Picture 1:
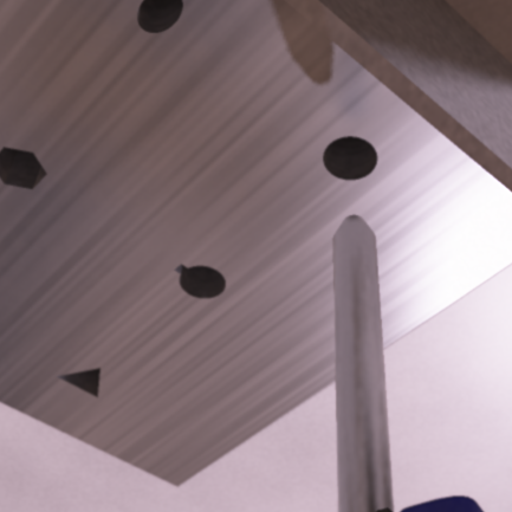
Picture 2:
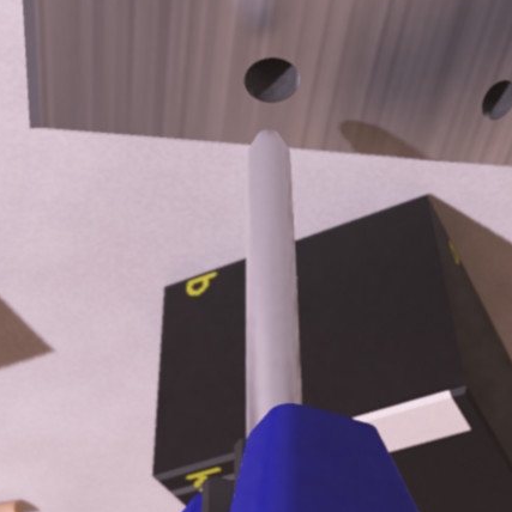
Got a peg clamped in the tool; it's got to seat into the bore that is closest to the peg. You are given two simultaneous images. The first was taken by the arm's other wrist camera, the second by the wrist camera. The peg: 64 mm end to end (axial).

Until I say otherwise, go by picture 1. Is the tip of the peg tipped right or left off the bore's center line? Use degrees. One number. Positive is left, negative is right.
2
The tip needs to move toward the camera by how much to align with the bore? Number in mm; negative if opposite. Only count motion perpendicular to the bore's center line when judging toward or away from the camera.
1
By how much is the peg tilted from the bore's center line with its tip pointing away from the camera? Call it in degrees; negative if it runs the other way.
1
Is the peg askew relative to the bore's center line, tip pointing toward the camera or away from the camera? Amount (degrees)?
1° away
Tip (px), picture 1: (353, 223)
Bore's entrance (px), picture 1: (350, 158)
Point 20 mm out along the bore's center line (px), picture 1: (349, 301)
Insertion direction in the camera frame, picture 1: [-0.01, -0.72, 0.69]
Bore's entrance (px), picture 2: (271, 80)
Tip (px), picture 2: (268, 138)
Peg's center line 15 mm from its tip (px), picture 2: (271, 260)
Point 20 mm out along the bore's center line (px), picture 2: (278, 222)
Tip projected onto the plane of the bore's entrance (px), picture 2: (265, 78)
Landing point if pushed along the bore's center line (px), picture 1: (353, 163)
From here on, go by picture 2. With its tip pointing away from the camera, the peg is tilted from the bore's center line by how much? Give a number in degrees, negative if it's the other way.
-2
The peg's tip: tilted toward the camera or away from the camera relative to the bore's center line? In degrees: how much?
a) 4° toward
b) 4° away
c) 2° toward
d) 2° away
c
